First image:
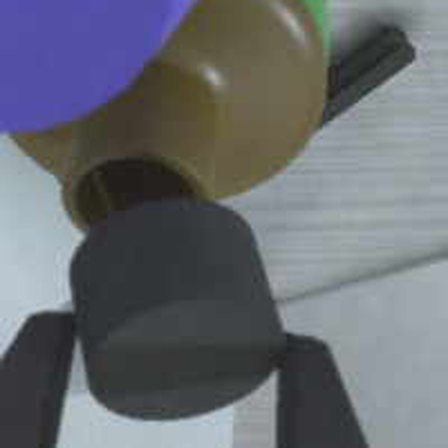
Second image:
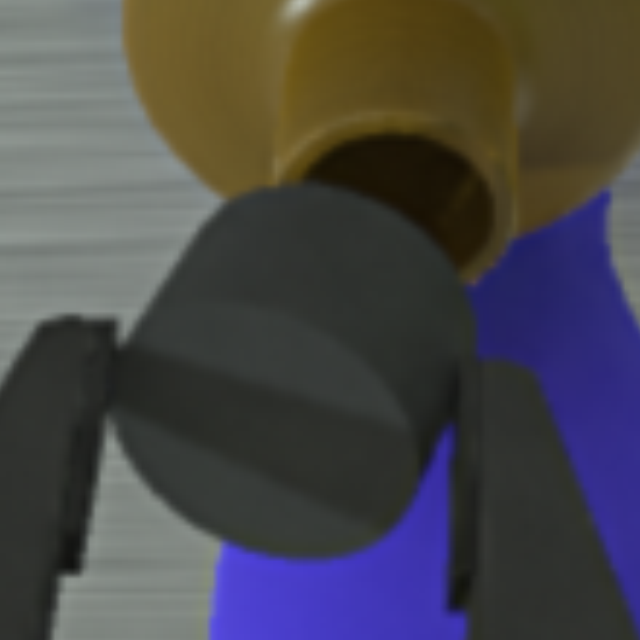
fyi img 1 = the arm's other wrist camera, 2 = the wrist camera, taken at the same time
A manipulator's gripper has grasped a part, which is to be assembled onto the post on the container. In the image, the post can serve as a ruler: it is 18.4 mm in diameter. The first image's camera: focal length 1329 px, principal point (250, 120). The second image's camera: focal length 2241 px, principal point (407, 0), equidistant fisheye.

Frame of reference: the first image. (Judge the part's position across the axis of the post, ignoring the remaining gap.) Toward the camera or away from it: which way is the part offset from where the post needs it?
Toward
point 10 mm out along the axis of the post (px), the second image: (389, 302)
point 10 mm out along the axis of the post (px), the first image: (127, 264)
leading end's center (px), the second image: (329, 311)
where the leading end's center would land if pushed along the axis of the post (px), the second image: (337, 221)
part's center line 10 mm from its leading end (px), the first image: (179, 330)
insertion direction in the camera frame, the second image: [0.03, -0.55, 0.83]
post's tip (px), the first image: (136, 203)
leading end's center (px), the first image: (162, 260)
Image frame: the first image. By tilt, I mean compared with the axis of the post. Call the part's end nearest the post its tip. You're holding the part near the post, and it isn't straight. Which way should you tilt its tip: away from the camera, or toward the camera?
away
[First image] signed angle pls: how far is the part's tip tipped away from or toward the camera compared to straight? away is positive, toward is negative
-2°
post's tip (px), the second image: (393, 213)
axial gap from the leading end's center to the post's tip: 10.1 mm
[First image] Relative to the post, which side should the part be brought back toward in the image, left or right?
Left
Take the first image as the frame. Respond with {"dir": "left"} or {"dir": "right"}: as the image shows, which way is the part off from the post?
{"dir": "right"}
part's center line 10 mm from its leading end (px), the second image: (282, 396)
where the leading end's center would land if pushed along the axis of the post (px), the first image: (170, 199)
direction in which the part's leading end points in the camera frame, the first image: [-0.23, -0.69, 0.68]
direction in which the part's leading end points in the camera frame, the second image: [0.29, -0.47, 0.83]
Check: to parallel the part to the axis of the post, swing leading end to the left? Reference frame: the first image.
no
